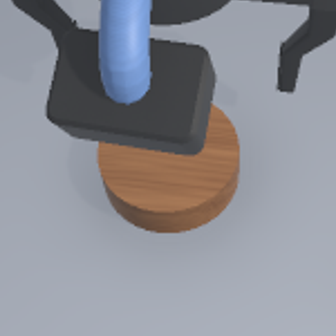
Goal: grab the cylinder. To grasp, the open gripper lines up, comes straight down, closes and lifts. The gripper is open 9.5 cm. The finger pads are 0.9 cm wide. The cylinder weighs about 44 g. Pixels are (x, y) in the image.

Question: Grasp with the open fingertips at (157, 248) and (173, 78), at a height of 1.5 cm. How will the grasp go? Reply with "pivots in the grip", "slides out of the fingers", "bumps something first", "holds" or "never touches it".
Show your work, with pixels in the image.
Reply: Way in: clear.
The fingers overlap it by 0.6 cm from their tips.
Width at the pads: 6.5 cm
Once gripped, the pads press on it head-on.
Weight: about 44 g
Center of mass: (169, 160), 0.2 cm horizontally from the middle of where it's gripped
The pads can hold that.
Answer: holds
